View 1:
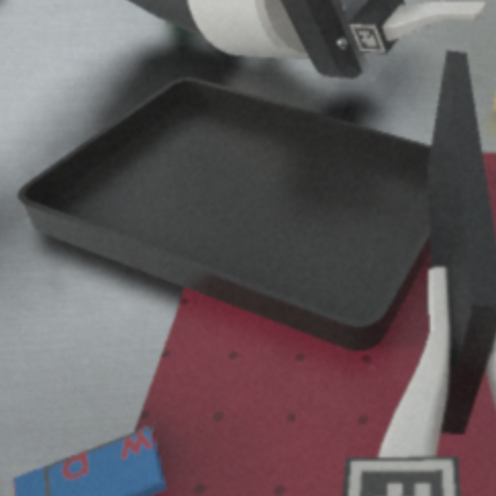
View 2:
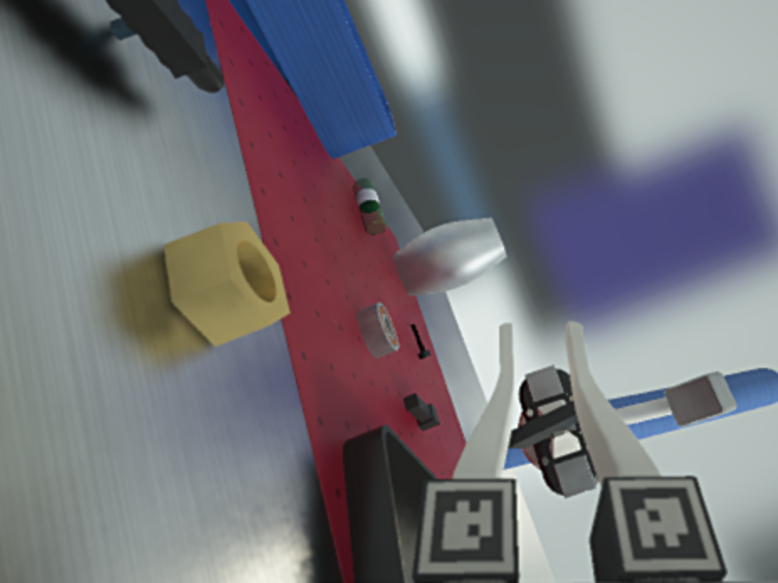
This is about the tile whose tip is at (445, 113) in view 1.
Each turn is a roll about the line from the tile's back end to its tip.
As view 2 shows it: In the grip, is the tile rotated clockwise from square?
no
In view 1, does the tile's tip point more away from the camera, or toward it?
away
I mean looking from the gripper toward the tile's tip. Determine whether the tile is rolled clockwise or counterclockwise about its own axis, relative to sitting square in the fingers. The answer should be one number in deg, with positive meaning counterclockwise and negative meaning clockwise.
-7.4
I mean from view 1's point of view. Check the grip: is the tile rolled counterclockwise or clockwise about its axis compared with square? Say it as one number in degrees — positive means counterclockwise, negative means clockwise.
-7.4
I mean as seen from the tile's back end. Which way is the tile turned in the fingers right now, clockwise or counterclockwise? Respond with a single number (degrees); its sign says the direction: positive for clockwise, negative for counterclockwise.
7.4
